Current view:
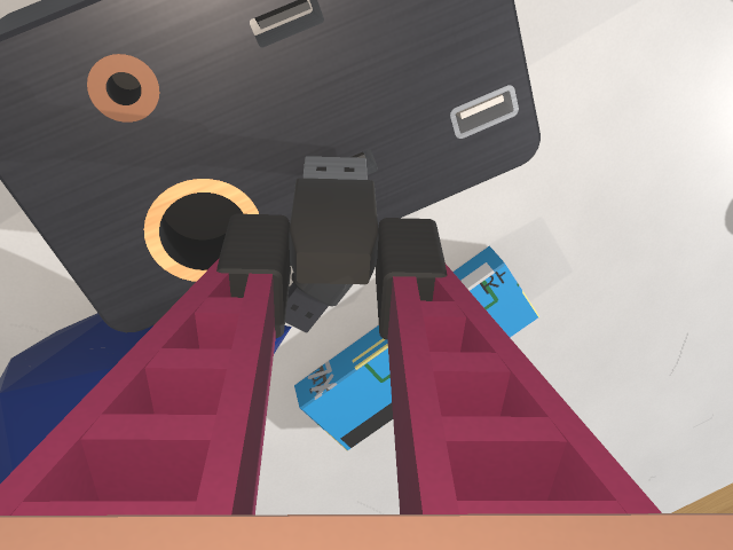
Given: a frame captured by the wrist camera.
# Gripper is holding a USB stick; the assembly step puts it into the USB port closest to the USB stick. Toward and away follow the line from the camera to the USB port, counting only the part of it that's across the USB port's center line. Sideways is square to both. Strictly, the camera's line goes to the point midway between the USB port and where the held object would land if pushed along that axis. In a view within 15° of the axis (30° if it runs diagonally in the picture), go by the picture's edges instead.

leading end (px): (335, 167)
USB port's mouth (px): (346, 171)
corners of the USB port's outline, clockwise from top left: (313, 173), (370, 148), (378, 170), (322, 194)
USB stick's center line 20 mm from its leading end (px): (334, 217)
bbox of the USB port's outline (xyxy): [313, 148, 378, 194]
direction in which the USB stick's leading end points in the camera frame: [-0.04, -0.57, 0.82]
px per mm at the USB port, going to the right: 4.9
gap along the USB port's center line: 1.5 mm
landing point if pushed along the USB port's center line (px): (334, 164)

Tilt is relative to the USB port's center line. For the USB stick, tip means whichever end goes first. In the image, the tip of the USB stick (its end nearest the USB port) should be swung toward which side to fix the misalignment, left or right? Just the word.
left

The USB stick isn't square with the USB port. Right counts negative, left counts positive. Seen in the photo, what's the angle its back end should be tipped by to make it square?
-13.0°

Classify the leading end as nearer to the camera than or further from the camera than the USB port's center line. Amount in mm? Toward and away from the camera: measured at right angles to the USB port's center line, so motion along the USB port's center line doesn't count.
2.7 mm nearer

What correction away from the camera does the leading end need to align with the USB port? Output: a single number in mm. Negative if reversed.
2.7

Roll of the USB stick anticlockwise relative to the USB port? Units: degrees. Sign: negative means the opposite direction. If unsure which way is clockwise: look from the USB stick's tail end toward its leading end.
-21.2

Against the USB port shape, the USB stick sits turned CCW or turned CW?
CW
